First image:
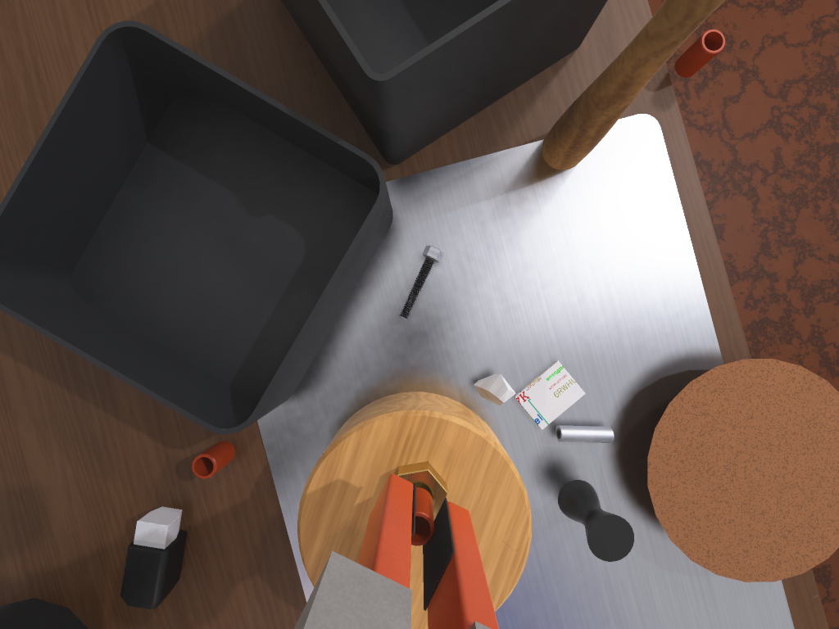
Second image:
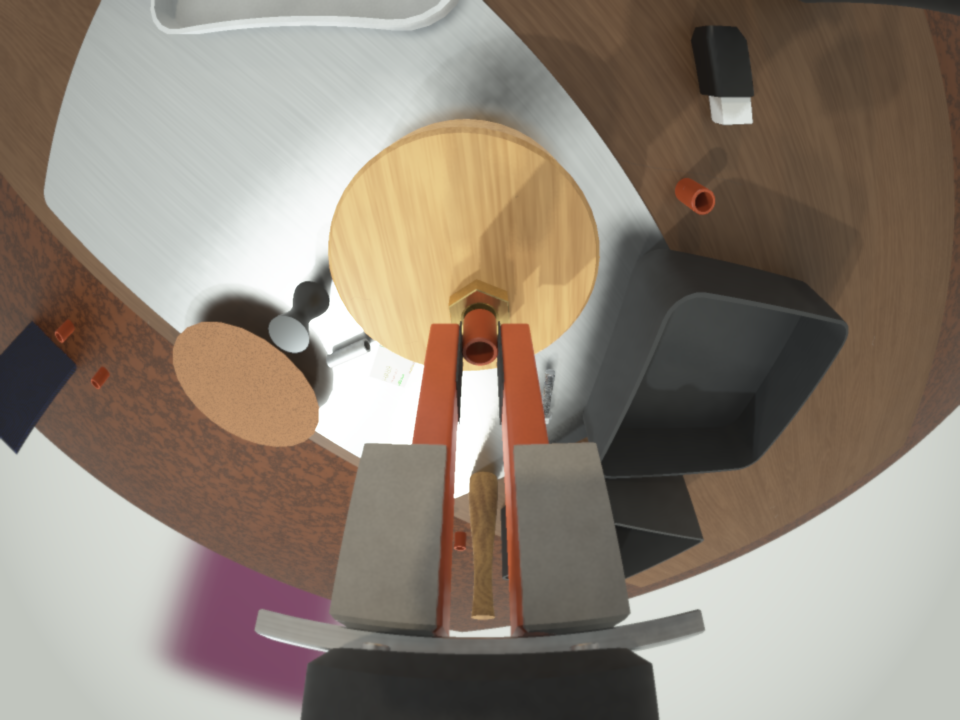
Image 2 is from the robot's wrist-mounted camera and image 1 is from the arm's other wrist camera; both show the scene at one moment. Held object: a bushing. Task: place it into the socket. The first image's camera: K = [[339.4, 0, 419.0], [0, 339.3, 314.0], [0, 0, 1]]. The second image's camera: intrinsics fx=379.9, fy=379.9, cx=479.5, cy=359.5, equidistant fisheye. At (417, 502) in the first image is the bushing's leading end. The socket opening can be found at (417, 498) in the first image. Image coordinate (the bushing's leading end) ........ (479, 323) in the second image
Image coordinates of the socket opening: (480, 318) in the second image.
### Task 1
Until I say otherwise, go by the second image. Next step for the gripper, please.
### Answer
It's lined up and straight, so guide it straight in.
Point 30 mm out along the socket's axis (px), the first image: (417, 546)
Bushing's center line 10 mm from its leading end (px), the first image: (417, 516)
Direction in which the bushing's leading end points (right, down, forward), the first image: [0.00, 0.00, 1.00]
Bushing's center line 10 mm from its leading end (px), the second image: (479, 338)
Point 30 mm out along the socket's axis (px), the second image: (479, 370)
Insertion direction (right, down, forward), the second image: [0.01, -0.65, 0.76]
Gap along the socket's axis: 2.9 mm
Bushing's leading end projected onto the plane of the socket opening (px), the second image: (480, 318)
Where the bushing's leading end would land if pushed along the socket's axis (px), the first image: (417, 498)
